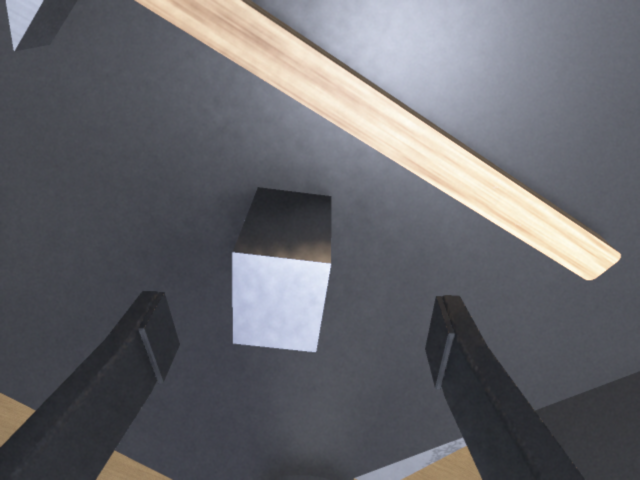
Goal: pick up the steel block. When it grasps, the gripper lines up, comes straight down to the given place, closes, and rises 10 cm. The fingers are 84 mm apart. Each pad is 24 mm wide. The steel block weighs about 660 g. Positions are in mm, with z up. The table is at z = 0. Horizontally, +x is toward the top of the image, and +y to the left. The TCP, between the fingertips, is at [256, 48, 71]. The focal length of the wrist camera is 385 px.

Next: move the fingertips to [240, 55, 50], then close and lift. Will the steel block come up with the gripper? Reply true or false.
true

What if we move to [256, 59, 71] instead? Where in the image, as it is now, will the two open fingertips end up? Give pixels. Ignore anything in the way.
[141, 318] and [396, 322]

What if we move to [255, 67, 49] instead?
[146, 277] and [366, 280]
